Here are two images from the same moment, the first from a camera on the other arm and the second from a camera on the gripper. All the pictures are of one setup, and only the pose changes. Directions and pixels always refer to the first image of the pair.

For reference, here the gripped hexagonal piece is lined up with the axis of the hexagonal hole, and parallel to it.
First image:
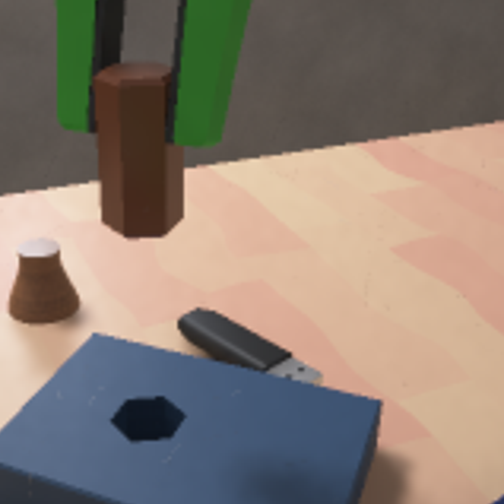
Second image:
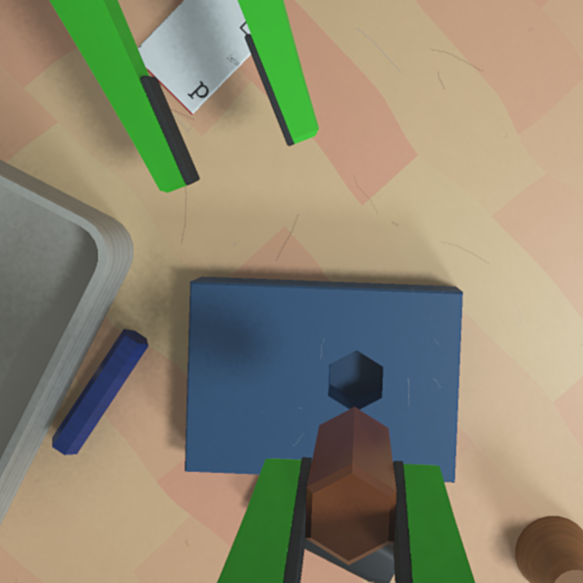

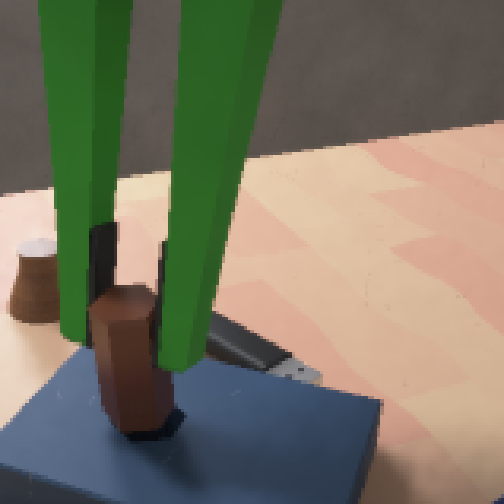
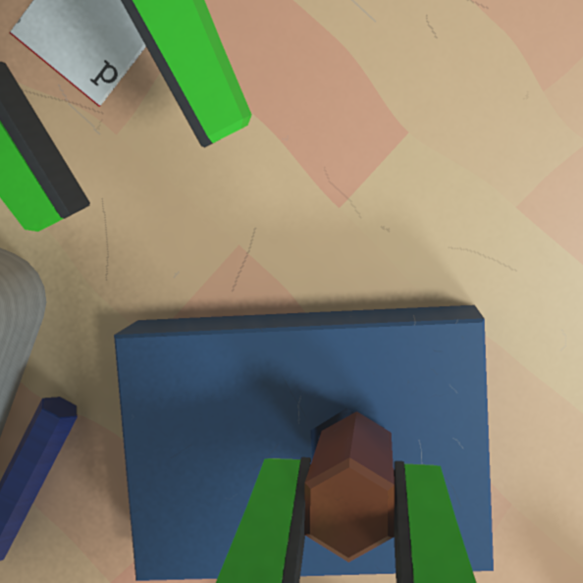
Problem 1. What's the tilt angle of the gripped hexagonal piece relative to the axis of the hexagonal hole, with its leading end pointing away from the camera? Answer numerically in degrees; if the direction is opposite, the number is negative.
+6.2
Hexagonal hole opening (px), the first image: (148, 418)

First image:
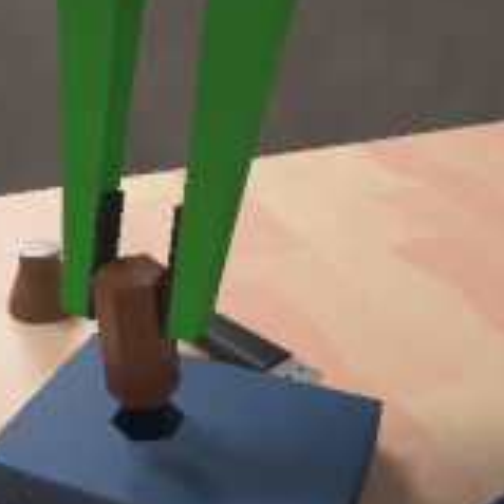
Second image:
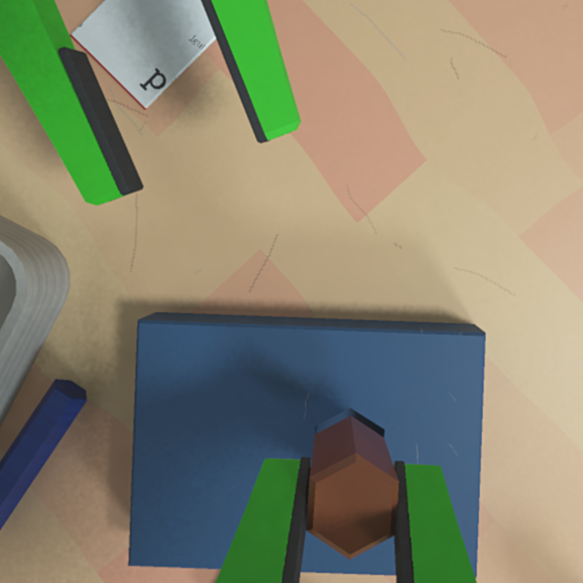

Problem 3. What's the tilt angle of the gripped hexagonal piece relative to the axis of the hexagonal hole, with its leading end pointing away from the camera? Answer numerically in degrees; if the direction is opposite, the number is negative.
+3.8
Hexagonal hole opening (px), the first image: (148, 418)

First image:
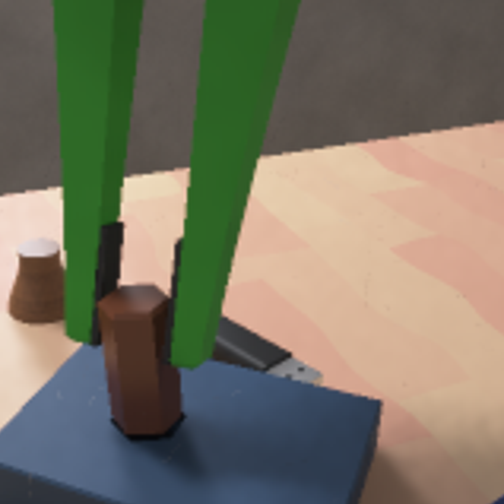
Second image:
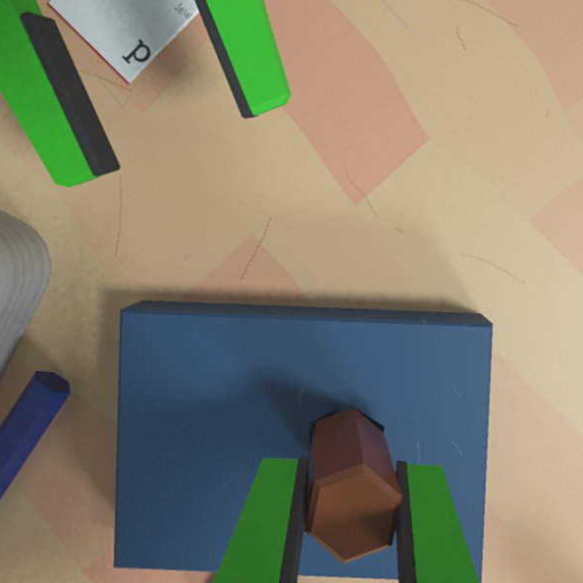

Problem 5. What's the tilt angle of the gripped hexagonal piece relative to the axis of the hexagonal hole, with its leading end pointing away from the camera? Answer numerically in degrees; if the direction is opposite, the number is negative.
-1.1
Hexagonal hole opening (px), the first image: (148, 418)
